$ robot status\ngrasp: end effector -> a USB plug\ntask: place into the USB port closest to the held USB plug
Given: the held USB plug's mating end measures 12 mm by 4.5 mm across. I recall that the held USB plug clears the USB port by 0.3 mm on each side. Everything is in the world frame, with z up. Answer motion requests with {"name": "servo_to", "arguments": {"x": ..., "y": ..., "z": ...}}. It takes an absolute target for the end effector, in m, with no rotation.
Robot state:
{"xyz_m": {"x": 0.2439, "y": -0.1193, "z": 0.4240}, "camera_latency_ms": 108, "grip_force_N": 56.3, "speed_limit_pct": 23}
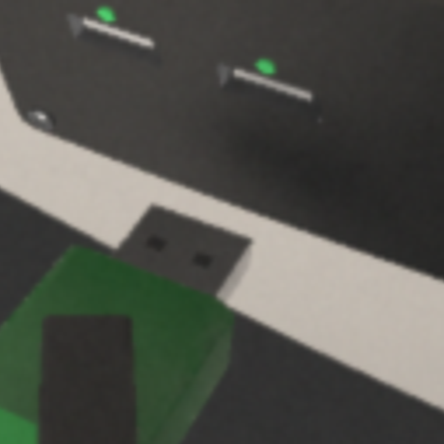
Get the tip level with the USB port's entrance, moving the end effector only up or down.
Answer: {"name": "servo_to", "arguments": {"x": 0.2439, "y": -0.1193, "z": 0.4058}}
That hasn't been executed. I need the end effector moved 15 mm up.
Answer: {"name": "servo_to", "arguments": {"x": 0.2439, "y": -0.1193, "z": 0.4390}}
